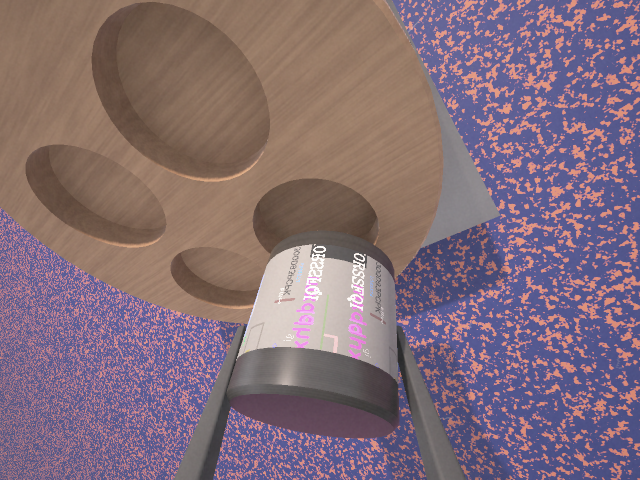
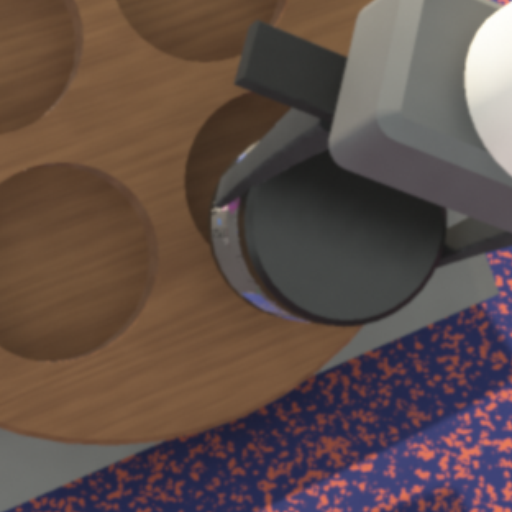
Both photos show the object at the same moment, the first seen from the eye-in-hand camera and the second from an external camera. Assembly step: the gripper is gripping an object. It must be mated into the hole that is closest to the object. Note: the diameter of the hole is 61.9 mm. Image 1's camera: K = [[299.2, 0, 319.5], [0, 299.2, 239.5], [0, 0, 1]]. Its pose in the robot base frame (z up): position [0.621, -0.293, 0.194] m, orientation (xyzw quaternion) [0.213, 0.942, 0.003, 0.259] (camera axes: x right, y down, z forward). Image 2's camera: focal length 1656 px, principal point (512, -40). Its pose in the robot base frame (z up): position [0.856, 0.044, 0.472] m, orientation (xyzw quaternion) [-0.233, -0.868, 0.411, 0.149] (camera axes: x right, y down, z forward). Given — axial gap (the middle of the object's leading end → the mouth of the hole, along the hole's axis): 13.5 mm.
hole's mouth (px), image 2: (276, 180)
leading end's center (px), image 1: (330, 270)
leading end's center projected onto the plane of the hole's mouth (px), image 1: (331, 250)
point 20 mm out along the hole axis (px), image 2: (293, 175)
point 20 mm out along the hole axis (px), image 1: (311, 262)
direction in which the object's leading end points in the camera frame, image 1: [0.14, -0.74, 0.66]
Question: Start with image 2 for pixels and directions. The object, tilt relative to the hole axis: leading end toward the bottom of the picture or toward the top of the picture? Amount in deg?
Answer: 1° up
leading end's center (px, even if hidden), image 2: (299, 223)
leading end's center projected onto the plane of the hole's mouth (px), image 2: (287, 225)
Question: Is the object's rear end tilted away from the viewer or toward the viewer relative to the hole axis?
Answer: toward
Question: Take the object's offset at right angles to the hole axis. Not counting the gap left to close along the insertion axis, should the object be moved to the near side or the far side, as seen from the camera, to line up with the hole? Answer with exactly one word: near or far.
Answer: near
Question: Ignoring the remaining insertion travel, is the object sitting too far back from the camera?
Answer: Yes.
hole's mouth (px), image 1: (315, 231)
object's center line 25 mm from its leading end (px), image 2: (317, 222)
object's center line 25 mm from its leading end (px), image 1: (324, 317)
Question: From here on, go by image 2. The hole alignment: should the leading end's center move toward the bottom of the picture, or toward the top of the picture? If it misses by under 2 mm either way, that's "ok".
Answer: up
